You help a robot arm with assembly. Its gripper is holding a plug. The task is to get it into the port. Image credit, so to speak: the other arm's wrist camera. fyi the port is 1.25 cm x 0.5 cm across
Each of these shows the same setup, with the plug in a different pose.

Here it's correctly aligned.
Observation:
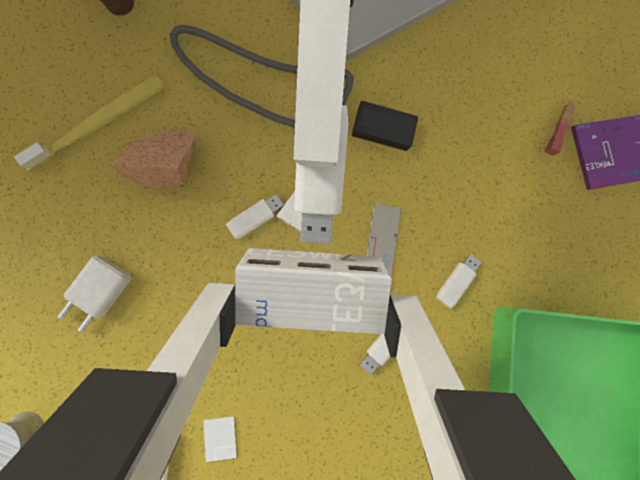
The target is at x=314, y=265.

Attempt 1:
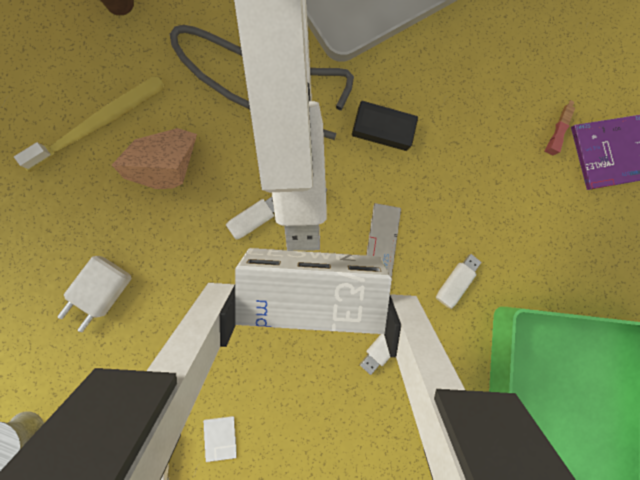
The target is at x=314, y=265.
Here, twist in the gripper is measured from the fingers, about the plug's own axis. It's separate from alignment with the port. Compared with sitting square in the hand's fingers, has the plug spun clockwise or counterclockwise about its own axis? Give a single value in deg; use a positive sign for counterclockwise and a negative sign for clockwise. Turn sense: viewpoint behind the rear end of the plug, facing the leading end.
-1

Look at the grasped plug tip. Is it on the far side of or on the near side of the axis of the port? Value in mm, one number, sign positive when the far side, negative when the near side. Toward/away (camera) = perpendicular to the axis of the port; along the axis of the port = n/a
-8.4

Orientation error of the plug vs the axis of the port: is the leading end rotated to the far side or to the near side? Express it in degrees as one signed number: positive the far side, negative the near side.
17

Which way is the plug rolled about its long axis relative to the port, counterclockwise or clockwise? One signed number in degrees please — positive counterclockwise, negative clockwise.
-1

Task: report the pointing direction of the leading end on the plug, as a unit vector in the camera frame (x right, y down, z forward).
[0.05, 0.84, 0.54]

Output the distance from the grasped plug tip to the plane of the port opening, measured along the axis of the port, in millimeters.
9.9
